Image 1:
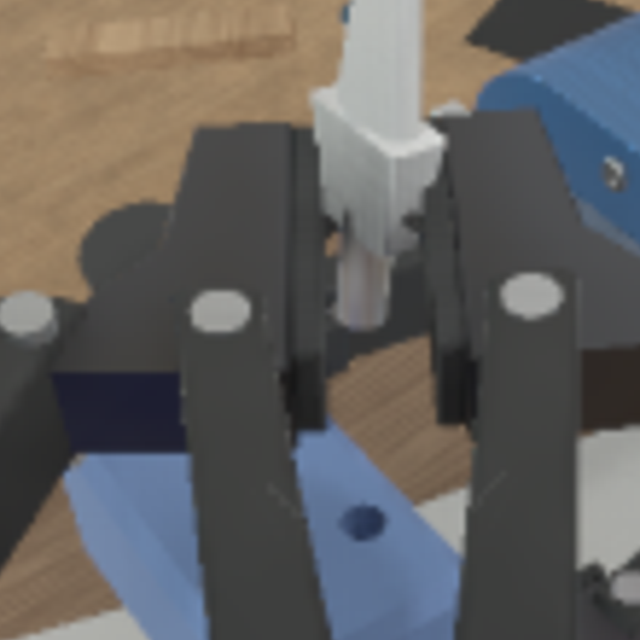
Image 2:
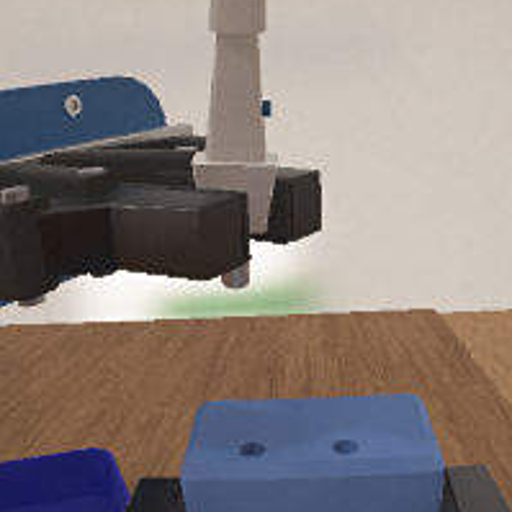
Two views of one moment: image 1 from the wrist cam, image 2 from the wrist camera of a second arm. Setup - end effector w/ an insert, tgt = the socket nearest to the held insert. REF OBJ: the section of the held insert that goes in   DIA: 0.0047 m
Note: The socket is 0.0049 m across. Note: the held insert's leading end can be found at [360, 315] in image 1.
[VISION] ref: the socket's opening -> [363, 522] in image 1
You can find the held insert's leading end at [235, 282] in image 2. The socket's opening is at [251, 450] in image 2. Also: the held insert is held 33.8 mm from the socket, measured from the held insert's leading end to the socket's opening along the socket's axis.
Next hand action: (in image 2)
Swing the insert's tail end 3.3° left and 11.1° away from the camera, pivoting on its tip. Move the insert 1.0 mm away from the camera. Then guide it straight in.

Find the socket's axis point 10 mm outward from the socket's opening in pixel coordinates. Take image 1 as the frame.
[359, 469]

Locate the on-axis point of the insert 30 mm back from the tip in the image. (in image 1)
[384, 30]

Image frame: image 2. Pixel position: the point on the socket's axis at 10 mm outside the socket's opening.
[247, 404]

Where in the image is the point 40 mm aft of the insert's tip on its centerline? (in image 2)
[237, 39]

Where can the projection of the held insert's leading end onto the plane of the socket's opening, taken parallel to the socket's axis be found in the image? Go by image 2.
[249, 453]

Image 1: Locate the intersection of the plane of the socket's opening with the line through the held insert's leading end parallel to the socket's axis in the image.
[373, 519]
